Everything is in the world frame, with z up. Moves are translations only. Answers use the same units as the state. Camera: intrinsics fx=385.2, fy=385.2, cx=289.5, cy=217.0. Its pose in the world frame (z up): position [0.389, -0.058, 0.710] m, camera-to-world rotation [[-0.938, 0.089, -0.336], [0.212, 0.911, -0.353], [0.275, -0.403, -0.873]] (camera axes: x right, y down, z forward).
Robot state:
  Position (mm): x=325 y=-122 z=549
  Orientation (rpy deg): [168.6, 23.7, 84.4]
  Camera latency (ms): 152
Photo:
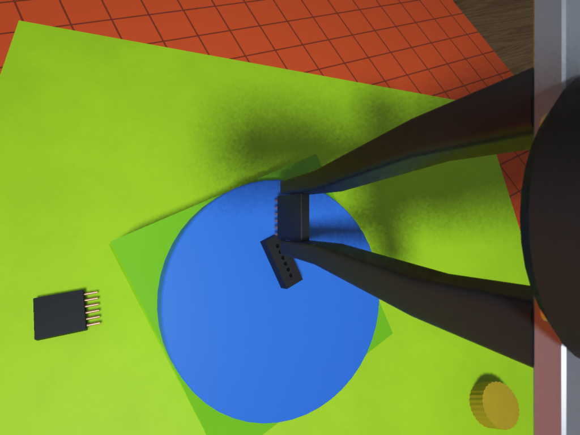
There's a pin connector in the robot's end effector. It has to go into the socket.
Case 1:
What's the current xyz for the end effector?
x=325 y=-122 z=549
